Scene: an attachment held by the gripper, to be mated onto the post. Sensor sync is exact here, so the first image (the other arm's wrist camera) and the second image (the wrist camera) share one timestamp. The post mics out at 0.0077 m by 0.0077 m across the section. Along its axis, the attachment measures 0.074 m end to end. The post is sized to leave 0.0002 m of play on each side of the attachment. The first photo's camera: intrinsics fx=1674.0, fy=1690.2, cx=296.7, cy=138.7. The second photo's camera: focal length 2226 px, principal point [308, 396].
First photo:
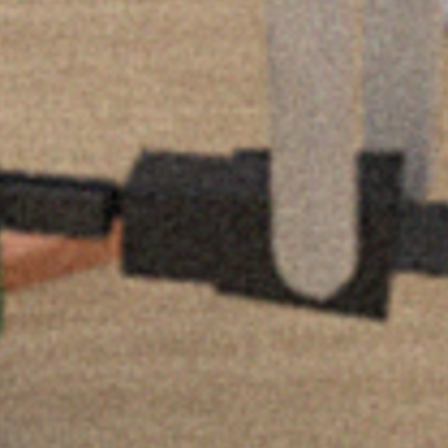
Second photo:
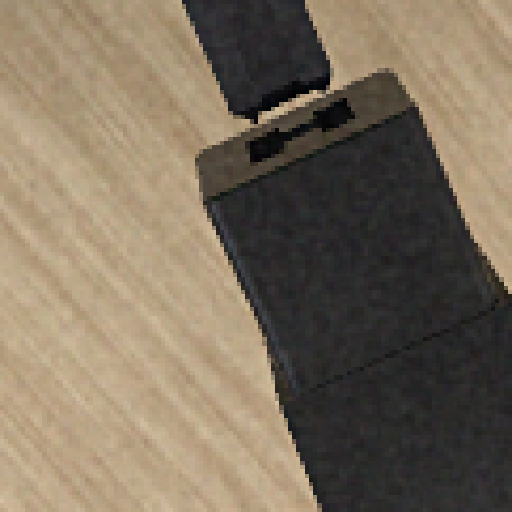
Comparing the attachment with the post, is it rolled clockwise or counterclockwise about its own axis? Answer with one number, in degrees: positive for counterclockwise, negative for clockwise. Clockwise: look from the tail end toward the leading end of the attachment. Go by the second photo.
0
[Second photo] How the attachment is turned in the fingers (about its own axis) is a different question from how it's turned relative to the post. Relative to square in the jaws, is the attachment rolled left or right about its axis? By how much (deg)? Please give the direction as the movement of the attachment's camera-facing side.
right, 5°
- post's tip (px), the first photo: [117, 210]
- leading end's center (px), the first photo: [131, 211]
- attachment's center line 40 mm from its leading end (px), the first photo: [375, 233]
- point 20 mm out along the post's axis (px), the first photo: [238, 221]
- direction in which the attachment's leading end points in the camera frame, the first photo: [-0.99, -0.08, 0.11]
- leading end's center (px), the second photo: [299, 130]
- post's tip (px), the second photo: [286, 102]
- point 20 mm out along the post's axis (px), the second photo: [393, 348]
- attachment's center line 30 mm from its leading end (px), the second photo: [457, 489]
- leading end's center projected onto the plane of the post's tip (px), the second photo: [287, 101]
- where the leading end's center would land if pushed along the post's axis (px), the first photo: [118, 210]
